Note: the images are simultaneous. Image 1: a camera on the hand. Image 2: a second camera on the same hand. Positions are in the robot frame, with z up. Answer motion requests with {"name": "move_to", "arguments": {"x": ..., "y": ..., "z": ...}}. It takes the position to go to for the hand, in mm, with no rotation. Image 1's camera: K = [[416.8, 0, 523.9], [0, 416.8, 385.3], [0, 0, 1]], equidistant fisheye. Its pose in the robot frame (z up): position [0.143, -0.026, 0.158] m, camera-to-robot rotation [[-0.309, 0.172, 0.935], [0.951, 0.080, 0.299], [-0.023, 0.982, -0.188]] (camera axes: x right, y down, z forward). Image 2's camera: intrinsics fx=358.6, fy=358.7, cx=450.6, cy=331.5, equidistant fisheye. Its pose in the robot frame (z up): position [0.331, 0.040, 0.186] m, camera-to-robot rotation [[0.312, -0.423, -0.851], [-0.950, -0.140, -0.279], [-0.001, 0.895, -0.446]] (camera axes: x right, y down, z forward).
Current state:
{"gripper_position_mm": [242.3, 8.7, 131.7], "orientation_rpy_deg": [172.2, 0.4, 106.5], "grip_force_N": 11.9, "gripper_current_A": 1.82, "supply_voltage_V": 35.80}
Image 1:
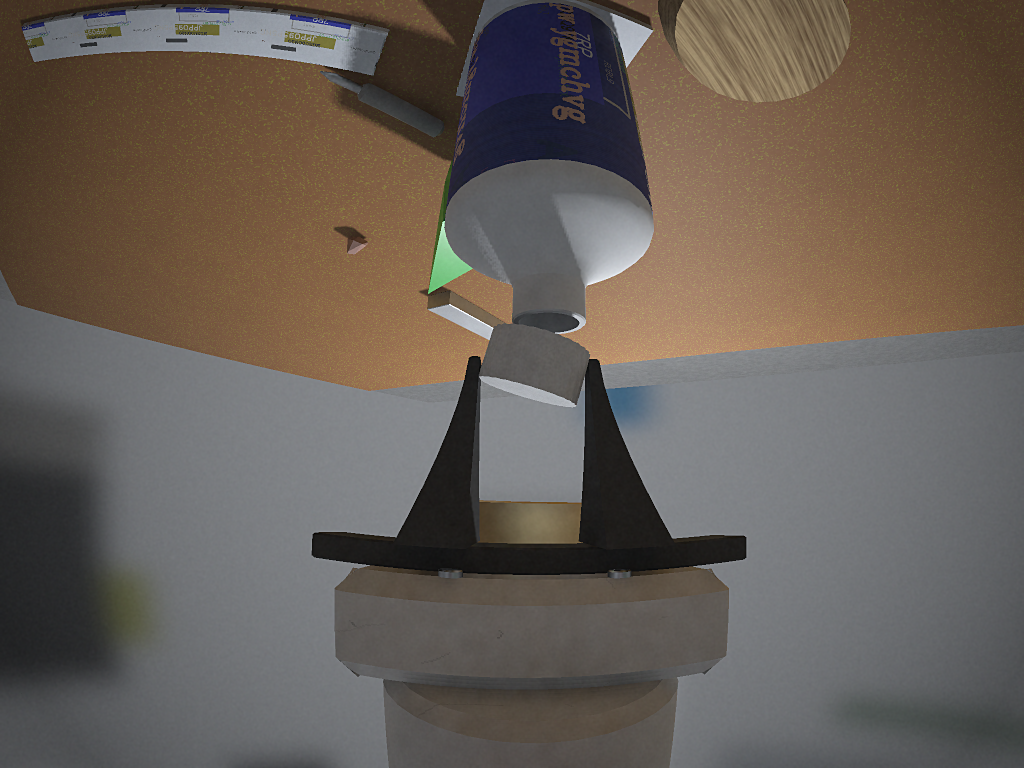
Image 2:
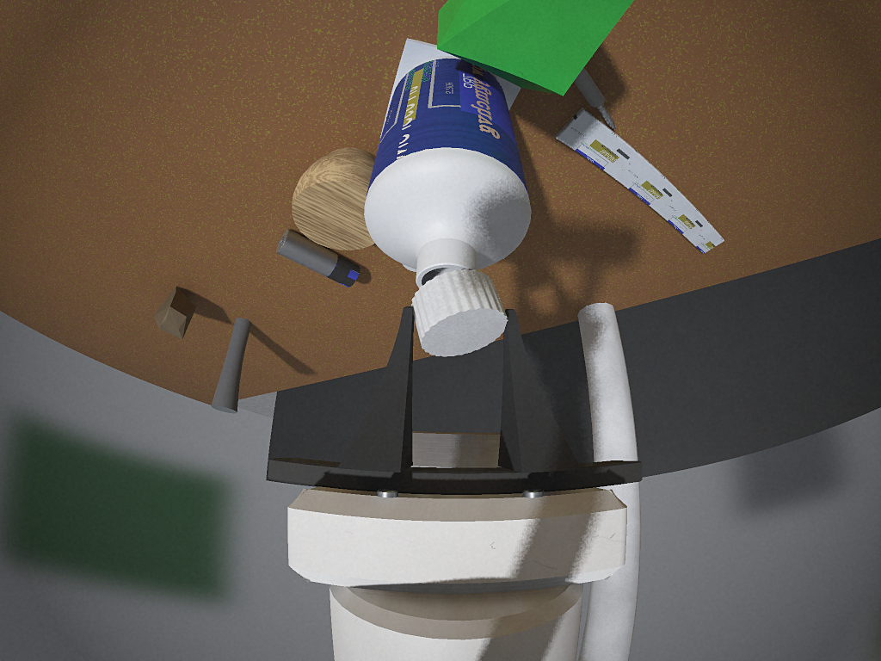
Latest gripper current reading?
1.82 A
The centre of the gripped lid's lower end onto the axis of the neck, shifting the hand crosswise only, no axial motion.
{"name": "move_to", "arguments": {"x": 241.7, "y": 10.6, "z": 131.7}}
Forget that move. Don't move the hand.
{"name": "move_to", "arguments": {"x": 242.3, "y": 8.7, "z": 131.7}}
